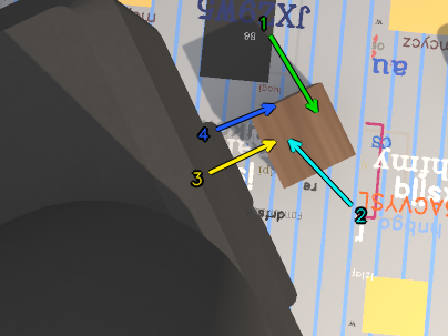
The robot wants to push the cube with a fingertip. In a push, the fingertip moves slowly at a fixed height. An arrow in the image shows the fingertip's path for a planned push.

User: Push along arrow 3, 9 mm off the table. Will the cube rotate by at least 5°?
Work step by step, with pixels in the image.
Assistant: The push goes from (210, 172) to (273, 142).
In the image, it goes mostly right.
The center of mass is at (298, 132).
The push's line passes through the center of mass.
Pushing right, through the center of mass, slides it with almost no turn.
Answer: No.
